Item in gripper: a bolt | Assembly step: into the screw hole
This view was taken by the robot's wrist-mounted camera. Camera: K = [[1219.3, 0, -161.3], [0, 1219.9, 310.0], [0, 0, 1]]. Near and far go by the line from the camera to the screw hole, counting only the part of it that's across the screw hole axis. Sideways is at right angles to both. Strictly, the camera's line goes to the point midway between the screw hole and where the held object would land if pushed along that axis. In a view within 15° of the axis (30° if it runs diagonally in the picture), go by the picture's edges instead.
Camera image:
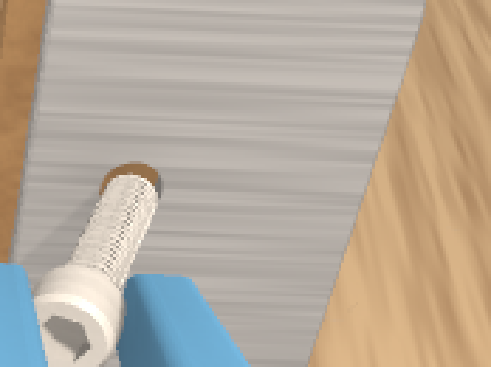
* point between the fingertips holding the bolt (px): [70, 303]
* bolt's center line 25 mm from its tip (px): [72, 320]
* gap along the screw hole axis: 2 mm
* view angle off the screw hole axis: 32°
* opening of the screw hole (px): [130, 190]
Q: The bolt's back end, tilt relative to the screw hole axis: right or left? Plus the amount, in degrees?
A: left, 21°
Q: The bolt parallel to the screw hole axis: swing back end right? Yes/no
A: yes
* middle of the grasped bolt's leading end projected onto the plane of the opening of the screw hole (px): [127, 187]
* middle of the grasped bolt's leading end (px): [130, 197]
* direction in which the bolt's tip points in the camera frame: [0.40, -0.53, 0.75]
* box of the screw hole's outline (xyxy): [99, 162, 162, 217]
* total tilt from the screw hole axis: 23°
